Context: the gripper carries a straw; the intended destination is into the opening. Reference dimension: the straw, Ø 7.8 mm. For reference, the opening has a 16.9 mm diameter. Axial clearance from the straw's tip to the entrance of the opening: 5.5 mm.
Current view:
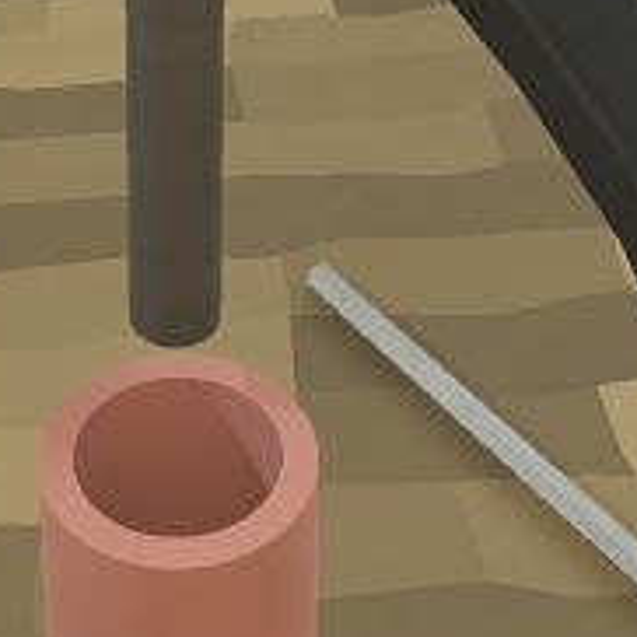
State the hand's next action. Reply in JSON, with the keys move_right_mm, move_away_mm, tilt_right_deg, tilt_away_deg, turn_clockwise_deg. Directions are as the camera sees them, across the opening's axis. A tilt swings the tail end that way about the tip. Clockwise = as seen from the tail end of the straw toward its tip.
{"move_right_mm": 0.0, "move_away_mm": -9.7, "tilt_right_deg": -1, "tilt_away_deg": 3, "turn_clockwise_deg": 0}
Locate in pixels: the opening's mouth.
(178, 453)
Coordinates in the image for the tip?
(174, 313)
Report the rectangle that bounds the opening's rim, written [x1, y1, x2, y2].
[73, 377, 282, 537]
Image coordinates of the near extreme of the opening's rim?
(180, 537)
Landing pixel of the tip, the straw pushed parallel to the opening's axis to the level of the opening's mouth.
(176, 366)
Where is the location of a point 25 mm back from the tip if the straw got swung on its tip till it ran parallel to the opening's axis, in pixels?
(168, 55)
